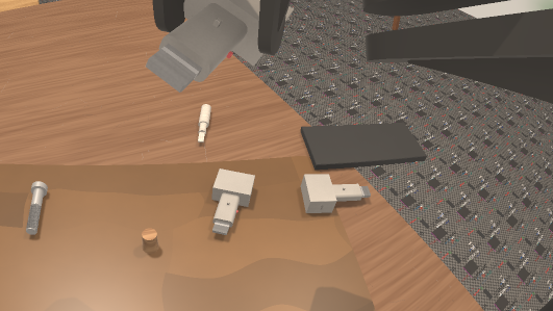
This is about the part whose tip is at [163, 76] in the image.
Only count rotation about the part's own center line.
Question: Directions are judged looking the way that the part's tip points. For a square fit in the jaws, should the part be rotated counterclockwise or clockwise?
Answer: Clockwise

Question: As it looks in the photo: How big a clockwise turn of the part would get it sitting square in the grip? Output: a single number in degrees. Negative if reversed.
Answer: -26

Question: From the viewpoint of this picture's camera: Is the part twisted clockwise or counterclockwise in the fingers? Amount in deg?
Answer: 26° clockwise

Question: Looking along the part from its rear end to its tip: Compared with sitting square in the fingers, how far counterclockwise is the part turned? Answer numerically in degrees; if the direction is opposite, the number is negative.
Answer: 26
